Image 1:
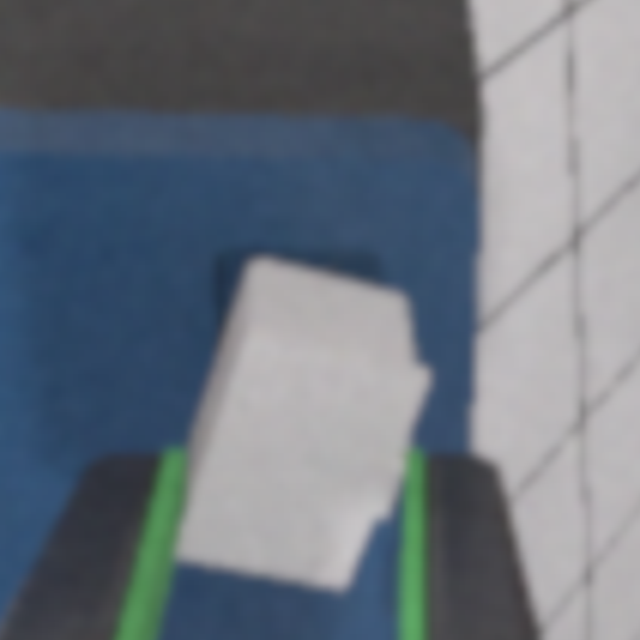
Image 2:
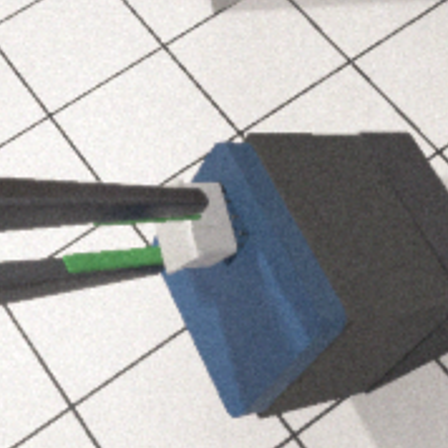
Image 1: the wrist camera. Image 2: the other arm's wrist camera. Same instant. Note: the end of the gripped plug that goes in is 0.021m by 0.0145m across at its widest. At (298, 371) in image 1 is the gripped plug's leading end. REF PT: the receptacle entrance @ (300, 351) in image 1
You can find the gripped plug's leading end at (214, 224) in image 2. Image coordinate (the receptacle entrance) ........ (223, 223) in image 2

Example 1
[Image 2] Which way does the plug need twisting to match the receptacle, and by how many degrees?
Counterclockwise, 18°
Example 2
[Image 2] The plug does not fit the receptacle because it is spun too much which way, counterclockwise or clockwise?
clockwise
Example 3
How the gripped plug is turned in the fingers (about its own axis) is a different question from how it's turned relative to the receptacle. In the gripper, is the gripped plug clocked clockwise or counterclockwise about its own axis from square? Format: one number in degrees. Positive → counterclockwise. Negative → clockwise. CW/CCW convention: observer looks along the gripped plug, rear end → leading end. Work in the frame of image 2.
-18
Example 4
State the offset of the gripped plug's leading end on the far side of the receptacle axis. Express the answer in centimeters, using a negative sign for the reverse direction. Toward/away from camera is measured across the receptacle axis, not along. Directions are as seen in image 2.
0.00
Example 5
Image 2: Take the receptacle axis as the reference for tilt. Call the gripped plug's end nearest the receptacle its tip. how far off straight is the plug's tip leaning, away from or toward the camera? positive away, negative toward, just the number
+3°
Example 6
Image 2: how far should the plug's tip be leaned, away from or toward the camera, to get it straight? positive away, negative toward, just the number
-3°
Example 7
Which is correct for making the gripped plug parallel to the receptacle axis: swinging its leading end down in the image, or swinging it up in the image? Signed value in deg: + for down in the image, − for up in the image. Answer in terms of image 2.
-1
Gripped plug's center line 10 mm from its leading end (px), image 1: (298, 436)
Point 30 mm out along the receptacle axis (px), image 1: (276, 558)
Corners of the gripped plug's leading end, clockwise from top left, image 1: (251, 254), (411, 296), (340, 478), (188, 445)
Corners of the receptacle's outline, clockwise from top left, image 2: (219, 178), (251, 237), (227, 268), (197, 211)
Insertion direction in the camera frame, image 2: [0.74, -0.09, 0.66]
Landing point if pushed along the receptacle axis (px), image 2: (223, 223)
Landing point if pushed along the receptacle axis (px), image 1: (300, 352)
